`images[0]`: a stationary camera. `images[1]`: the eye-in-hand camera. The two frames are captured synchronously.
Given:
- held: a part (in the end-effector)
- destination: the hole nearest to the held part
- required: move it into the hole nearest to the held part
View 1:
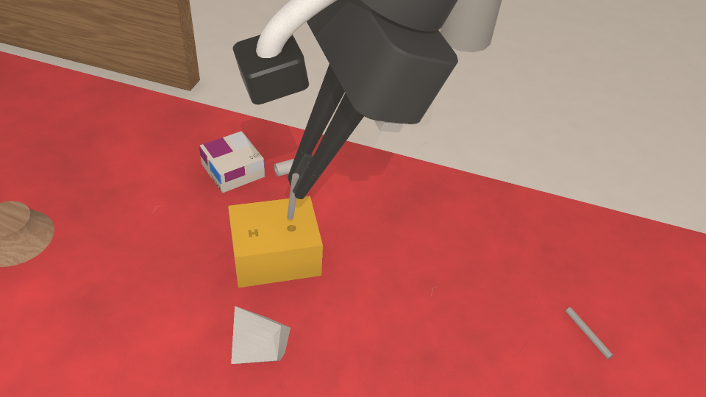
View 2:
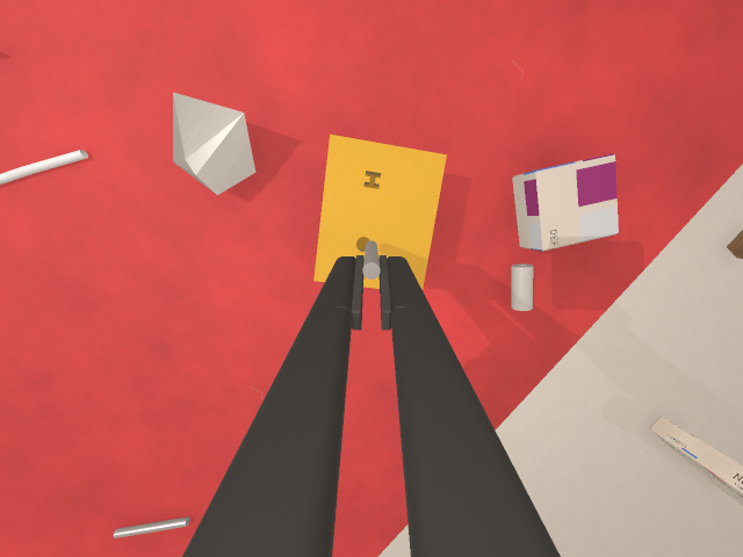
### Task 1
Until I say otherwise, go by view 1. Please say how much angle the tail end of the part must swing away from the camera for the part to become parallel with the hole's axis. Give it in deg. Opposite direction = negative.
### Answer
+3
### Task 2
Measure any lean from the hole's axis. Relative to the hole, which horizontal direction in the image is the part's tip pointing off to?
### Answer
Left
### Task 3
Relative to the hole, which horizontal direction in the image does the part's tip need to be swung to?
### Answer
Right
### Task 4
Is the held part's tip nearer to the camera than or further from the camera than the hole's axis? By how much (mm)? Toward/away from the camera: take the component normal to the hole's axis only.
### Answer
Further, 2.8 mm
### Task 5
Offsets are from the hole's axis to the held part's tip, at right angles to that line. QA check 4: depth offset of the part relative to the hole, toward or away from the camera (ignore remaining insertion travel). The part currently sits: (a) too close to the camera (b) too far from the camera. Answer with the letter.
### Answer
b
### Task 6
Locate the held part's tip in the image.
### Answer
(290, 217)
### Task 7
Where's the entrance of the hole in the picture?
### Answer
(291, 228)
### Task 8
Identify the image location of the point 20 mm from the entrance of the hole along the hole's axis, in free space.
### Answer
(291, 210)
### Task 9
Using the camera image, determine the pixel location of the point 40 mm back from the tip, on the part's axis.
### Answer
(295, 181)
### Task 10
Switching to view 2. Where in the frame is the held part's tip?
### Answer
(371, 246)
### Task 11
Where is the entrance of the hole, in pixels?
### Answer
(363, 244)
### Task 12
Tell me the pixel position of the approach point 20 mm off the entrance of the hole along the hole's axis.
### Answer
(366, 248)
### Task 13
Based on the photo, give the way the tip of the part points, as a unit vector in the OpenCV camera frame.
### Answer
[0.00, -0.26, 0.97]
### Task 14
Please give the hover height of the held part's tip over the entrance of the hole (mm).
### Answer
9.6 mm
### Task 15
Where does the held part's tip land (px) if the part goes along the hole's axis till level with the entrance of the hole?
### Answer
(369, 244)
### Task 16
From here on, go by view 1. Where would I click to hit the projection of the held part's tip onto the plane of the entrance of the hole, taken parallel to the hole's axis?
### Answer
(290, 225)
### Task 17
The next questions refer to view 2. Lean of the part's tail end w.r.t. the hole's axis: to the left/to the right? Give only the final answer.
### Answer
Left
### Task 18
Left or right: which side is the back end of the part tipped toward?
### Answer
Left
